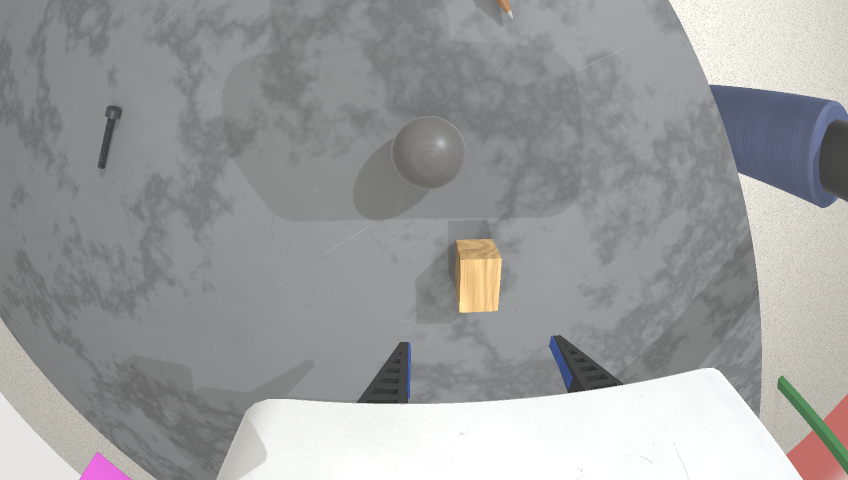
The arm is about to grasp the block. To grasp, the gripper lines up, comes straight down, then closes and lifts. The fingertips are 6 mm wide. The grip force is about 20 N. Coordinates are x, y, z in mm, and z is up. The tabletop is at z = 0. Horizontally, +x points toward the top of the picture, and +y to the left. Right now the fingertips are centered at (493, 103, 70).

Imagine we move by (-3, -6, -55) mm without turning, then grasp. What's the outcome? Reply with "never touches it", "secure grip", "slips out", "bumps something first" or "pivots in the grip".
secure grip
